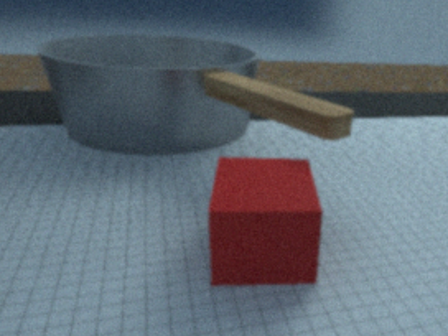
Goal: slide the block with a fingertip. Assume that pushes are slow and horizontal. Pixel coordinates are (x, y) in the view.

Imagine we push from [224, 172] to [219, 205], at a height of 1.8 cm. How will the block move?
It slides, and turns counterclockwise by about 35° (seen from above).

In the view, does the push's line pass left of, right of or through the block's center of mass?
Left of it

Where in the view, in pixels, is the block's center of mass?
[264, 216]
